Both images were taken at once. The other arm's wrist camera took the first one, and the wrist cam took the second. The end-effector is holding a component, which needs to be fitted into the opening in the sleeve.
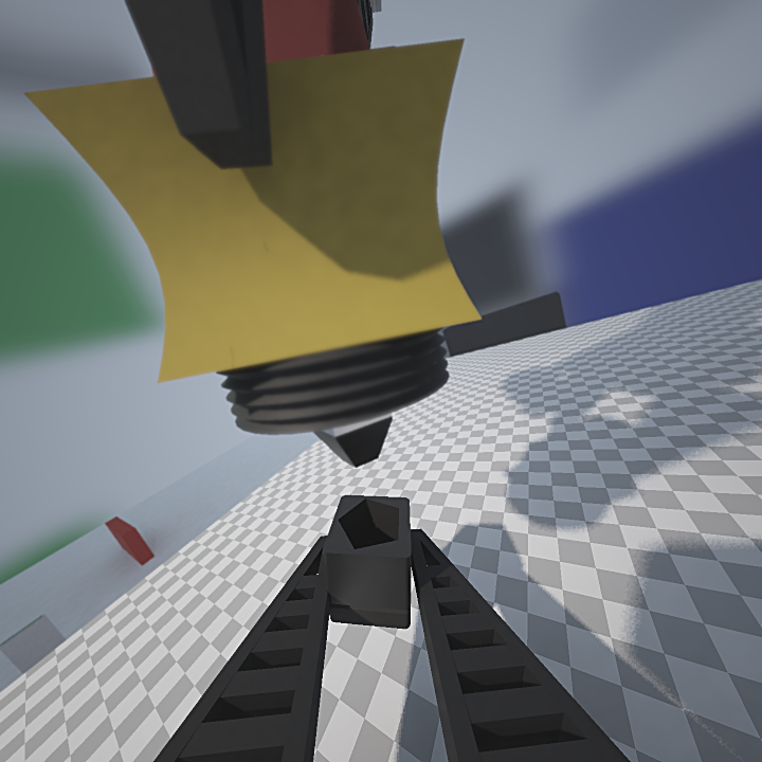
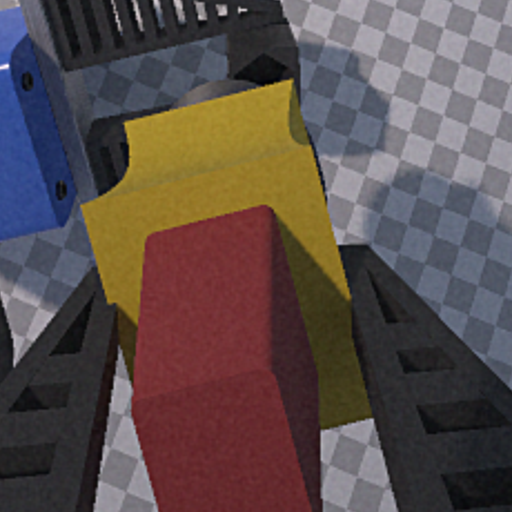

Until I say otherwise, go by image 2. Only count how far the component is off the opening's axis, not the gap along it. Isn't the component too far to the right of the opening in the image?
No
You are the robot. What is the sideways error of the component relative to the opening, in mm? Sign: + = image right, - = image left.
-9.3 mm
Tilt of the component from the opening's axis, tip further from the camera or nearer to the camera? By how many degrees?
9° further
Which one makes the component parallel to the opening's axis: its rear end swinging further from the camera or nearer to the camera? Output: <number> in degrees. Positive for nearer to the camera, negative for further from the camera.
-9
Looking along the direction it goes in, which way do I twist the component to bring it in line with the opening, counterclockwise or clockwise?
Twist it 12° clockwise.
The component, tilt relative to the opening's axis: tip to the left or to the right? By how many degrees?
2° right
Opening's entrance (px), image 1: [371, 521]
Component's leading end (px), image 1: [361, 455]
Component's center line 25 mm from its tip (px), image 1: [333, 337]
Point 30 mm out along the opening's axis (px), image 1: [366, 418]
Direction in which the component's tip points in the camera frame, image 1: [0.18, 0.94, 0.29]
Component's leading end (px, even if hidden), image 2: [236, 139]
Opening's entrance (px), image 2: [264, 83]
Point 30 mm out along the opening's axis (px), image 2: [278, 148]
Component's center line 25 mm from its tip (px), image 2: [234, 201]
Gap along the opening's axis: 25.5 mm
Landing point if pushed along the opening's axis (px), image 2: [231, 85]
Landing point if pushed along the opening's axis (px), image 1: [366, 552]
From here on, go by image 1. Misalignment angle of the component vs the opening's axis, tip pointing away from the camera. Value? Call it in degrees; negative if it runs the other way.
2
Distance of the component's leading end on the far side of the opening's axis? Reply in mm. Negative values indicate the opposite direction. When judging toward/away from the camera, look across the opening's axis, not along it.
-9.2
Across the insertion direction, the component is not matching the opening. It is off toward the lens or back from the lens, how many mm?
Toward the lens, 9.2 mm.
